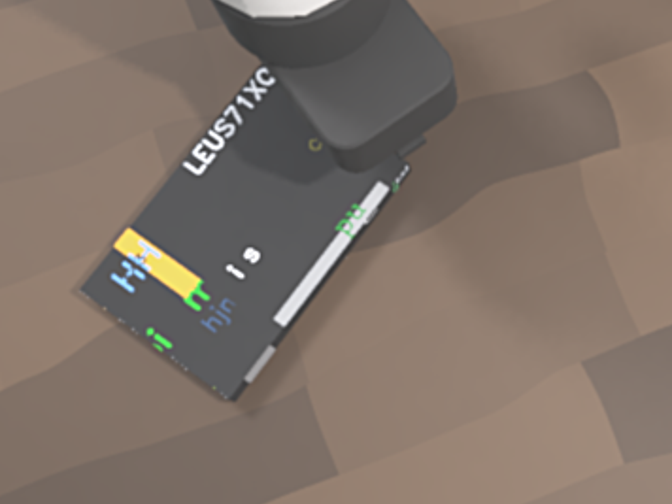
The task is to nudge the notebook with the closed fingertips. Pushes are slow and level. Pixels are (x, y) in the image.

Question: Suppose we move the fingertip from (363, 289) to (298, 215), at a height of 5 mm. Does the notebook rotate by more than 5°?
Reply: Yes
